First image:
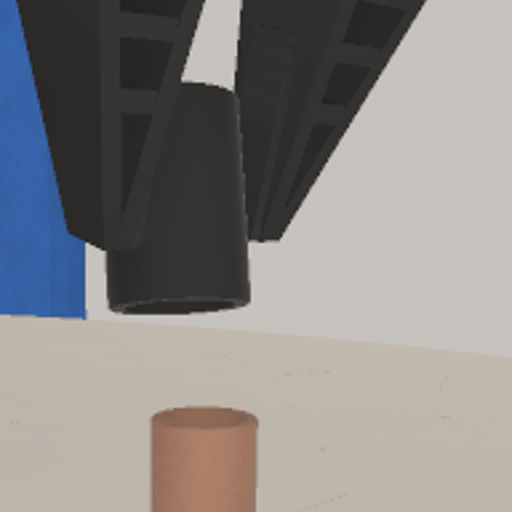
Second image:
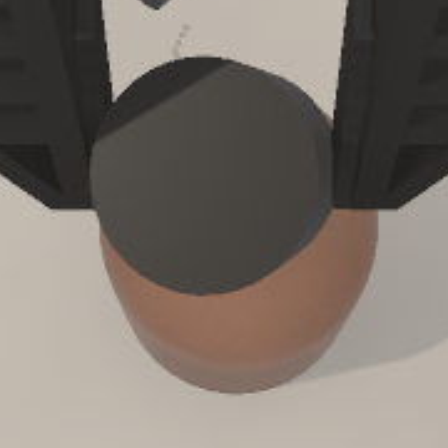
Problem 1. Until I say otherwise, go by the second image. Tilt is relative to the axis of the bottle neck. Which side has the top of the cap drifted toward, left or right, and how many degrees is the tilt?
Left, 7°
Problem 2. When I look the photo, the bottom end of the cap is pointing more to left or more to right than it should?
right
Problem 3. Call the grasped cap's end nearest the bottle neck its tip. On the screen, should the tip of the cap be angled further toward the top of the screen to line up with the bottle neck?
No
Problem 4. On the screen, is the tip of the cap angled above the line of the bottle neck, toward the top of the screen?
Yes
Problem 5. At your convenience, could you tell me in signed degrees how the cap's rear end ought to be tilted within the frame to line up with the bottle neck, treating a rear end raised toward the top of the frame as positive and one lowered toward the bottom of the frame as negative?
+12°
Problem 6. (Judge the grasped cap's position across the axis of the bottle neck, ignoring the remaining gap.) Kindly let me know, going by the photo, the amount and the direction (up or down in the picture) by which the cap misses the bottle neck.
Down, 4.1 mm
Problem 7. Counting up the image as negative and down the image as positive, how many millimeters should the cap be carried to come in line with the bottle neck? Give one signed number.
-4.1 mm
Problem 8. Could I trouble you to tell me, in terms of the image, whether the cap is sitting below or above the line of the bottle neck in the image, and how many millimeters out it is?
Below, 4.1 mm
